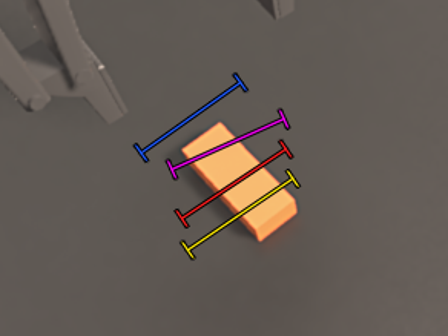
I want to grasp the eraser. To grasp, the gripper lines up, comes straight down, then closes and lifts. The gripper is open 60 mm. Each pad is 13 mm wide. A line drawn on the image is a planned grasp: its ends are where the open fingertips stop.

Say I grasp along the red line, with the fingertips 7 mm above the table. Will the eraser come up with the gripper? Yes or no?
Yes
